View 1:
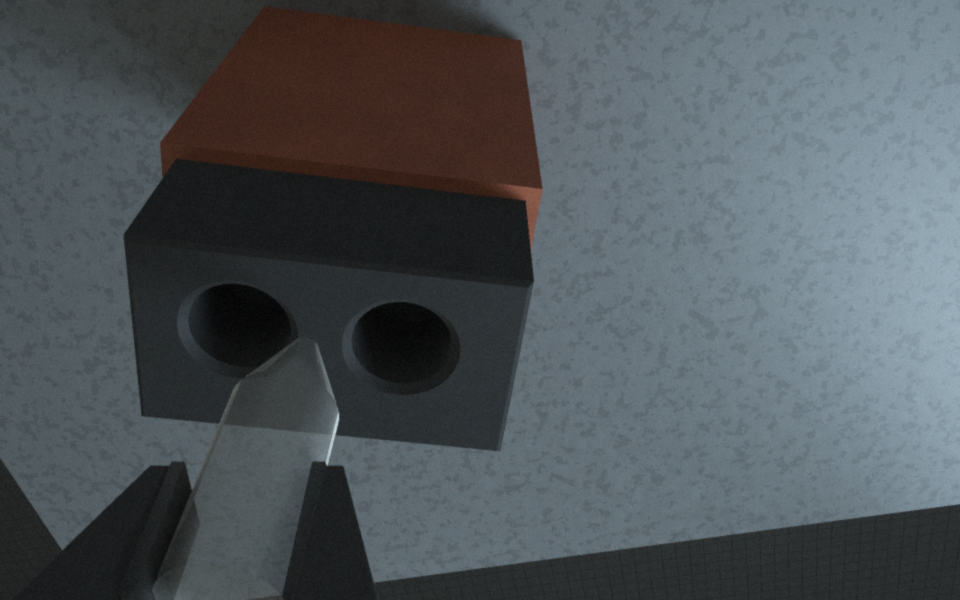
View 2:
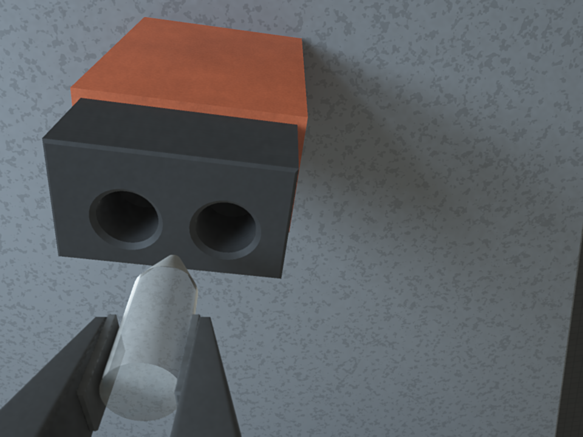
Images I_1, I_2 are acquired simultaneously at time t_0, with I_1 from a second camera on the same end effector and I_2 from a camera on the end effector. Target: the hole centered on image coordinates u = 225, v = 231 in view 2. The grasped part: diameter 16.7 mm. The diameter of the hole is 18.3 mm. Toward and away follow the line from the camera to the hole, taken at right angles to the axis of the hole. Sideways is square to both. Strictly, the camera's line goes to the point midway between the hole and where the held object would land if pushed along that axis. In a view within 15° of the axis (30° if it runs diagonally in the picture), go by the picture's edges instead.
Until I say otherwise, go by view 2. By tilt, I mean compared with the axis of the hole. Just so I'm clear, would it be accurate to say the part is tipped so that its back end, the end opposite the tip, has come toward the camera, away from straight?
Yes
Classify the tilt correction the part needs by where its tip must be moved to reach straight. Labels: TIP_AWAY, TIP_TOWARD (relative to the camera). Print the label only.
TIP_TOWARD
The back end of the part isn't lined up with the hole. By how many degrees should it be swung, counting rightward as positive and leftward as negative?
-2°
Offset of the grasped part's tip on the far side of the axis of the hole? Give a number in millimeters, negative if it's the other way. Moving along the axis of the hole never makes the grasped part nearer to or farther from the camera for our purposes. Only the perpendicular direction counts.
7
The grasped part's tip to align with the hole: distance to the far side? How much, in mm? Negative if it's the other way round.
-7
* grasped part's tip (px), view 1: (305, 346)
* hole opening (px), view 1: (237, 331)
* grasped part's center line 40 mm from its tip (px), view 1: (240, 545)
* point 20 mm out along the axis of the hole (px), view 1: (209, 404)
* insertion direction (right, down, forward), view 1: [0.00, -0.55, 0.84]
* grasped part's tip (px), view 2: (173, 260)
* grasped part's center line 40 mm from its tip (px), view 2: (149, 361)
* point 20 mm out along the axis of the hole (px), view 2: (217, 273)
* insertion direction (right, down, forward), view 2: [0.00, -0.55, 0.84]
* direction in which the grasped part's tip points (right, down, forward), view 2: [-0.06, -0.48, 0.87]
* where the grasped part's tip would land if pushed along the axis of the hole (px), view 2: (179, 241)
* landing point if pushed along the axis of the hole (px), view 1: (314, 314)
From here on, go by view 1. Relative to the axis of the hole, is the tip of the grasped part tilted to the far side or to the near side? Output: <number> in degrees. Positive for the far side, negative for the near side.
-5
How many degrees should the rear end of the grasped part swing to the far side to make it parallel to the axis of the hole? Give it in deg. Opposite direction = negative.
-5
